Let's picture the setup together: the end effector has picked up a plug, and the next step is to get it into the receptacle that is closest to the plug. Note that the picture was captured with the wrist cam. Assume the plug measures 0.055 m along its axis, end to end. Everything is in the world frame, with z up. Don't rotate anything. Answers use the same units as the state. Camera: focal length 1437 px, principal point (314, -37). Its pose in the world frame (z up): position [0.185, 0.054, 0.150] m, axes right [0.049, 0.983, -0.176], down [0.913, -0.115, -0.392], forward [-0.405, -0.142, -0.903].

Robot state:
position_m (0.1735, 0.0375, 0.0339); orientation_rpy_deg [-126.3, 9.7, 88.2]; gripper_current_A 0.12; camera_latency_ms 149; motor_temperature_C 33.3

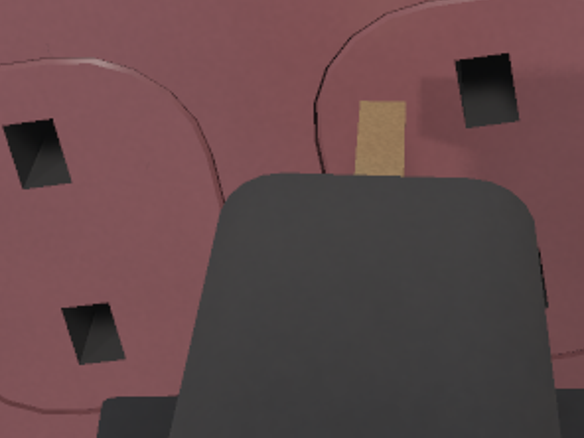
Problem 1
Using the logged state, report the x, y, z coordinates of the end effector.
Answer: (0.1735, 0.0375, 0.0339)
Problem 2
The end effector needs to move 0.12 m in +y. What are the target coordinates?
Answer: (0.1735, 0.1575, 0.0339)
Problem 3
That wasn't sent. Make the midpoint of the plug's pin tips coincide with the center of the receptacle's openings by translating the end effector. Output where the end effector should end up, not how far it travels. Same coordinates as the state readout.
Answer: (0.1691, 0.0490, 0.0282)
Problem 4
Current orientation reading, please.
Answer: [-126.3, 9.7, 88.2]
